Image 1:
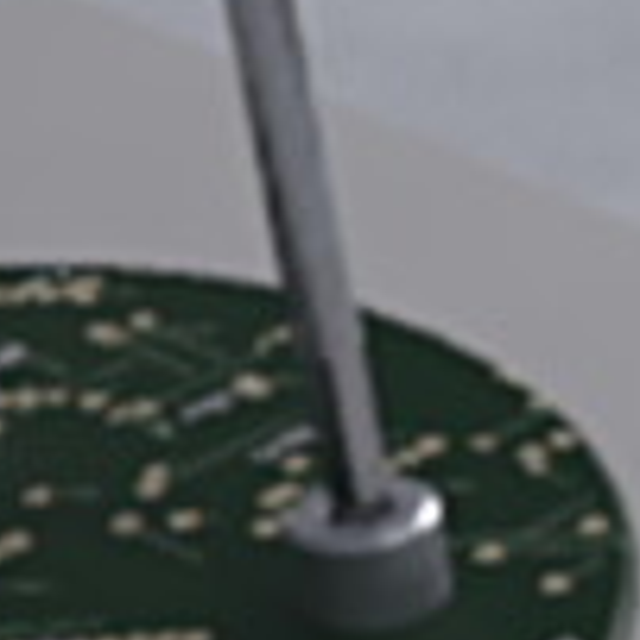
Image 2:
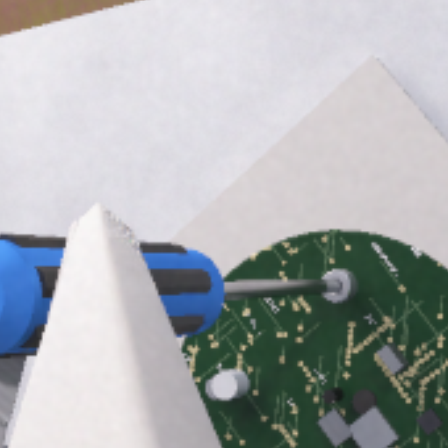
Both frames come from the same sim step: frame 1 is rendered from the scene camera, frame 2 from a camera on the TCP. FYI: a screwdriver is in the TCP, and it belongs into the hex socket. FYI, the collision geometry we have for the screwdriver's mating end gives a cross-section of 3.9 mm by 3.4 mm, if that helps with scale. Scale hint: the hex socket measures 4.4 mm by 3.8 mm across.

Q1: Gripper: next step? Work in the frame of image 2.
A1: It's lined up and straight, so guide it straight in.

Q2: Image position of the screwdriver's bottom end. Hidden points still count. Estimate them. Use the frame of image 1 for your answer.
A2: (356, 493)

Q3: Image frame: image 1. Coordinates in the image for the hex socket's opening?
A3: (360, 508)

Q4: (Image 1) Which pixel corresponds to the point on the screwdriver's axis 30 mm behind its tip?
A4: (264, 24)

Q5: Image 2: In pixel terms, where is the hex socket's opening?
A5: (334, 286)

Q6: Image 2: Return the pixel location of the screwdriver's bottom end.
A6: (333, 286)

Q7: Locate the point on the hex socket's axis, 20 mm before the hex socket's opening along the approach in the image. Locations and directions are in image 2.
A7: (307, 287)

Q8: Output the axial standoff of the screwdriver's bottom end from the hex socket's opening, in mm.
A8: 1.0 mm

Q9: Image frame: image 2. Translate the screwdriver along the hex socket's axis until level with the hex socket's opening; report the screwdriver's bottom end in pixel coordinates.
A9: (335, 286)

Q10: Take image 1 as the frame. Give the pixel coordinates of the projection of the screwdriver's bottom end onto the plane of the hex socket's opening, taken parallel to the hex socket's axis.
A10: (359, 509)
